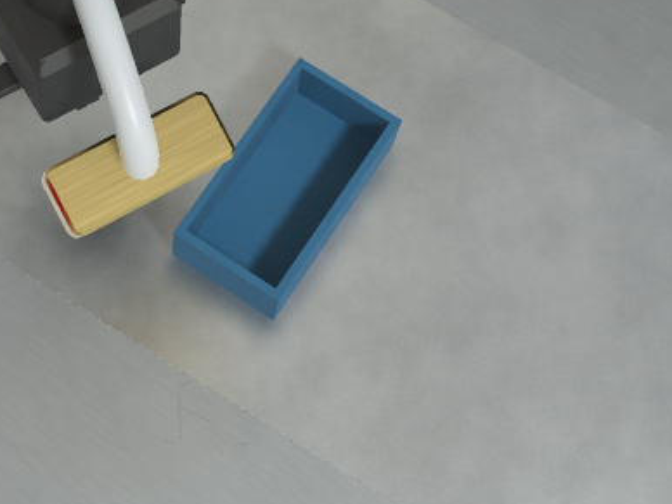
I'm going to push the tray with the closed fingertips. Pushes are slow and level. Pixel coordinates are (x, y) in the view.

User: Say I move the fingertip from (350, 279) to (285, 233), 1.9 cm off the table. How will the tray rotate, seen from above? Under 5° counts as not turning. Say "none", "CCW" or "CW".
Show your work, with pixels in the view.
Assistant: In the view, it goes mostly left.
The center of mass is at (286, 190). Projected to the push's height, it's at (287, 184).
The push's line passes below the center of mass.
Pushing left, below the center of mass, turns it clockwise.
Answer: CW
